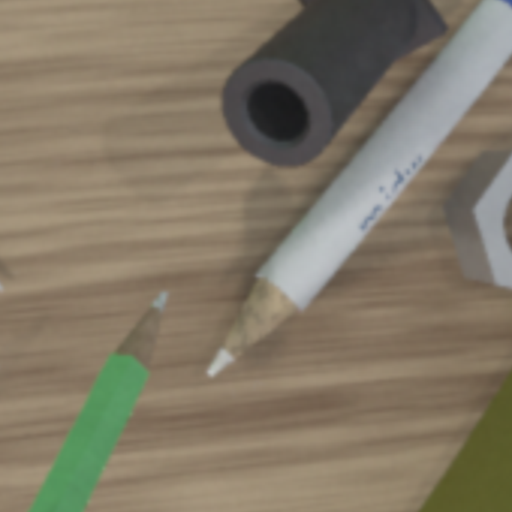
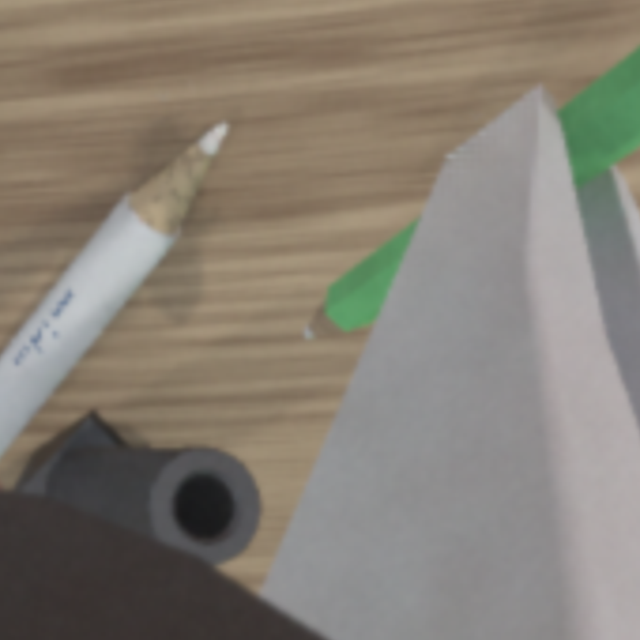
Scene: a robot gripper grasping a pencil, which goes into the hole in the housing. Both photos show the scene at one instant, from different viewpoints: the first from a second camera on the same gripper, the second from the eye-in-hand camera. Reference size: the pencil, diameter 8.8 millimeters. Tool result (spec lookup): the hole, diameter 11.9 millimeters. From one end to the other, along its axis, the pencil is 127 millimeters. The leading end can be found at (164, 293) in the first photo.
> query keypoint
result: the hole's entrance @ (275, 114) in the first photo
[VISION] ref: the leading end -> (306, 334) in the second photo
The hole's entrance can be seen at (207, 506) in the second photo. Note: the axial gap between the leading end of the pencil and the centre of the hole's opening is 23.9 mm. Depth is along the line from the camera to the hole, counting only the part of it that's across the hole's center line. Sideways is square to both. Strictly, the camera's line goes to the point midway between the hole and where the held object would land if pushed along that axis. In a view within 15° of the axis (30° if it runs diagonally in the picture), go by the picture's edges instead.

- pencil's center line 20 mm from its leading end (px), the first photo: (127, 370)
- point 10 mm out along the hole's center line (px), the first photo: (254, 136)
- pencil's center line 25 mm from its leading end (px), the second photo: (360, 297)
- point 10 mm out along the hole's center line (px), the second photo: (231, 508)
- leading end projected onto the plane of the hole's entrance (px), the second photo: (244, 344)
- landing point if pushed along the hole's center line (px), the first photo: (217, 232)
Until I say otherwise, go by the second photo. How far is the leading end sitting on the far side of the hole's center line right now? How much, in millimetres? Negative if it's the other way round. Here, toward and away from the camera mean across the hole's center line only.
10
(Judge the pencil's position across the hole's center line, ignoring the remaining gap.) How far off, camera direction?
10 mm too far from the camera.
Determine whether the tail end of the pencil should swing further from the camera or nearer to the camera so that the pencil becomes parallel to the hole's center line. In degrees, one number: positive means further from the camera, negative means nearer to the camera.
8.1
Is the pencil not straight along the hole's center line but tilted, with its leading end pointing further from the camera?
yes
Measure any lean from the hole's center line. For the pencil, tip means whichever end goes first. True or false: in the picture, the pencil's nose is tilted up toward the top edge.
False
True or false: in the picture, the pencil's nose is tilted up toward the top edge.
False
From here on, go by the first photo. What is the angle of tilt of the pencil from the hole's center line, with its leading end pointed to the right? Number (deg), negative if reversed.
-11.3
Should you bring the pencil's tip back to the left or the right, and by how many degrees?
The right, 11.3°
